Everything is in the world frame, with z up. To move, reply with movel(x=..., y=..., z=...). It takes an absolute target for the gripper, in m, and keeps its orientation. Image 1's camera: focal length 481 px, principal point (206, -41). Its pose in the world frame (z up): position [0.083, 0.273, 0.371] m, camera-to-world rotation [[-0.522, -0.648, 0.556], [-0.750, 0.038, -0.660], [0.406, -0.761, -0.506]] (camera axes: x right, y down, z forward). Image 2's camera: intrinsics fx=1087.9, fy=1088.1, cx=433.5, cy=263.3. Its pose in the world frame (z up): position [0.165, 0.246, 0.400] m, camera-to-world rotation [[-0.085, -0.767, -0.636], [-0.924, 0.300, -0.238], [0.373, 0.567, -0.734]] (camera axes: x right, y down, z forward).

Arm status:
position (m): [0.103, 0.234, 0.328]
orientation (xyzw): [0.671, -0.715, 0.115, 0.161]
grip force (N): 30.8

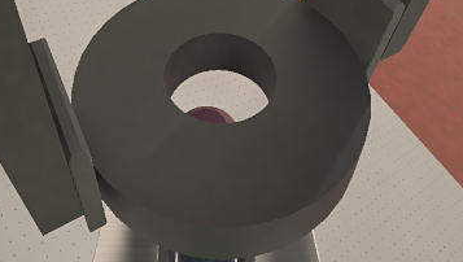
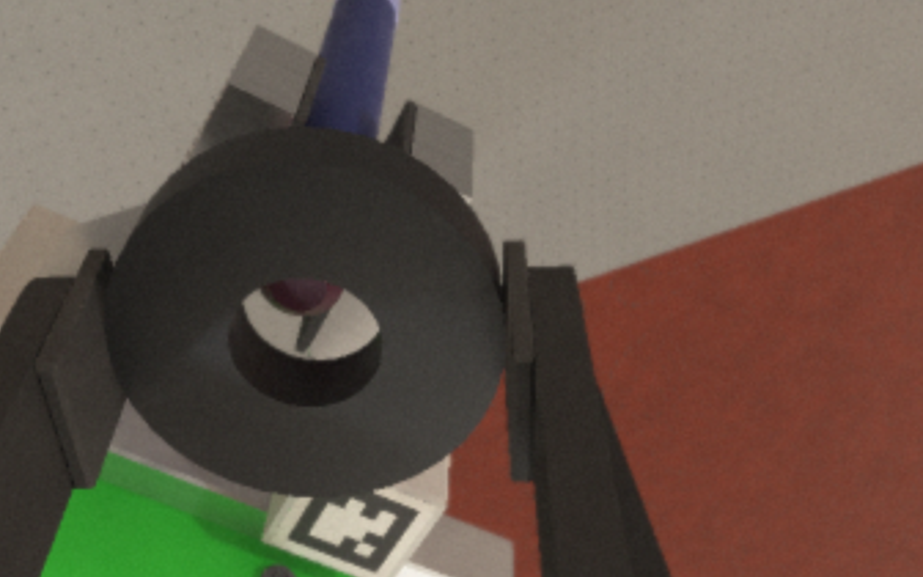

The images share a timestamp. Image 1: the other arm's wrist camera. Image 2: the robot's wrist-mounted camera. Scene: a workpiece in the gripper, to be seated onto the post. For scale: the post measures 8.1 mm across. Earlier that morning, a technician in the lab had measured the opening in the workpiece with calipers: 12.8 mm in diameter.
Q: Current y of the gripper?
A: 0.234 m
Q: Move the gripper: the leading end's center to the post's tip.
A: movel(x=0.103, y=0.235, z=0.325)
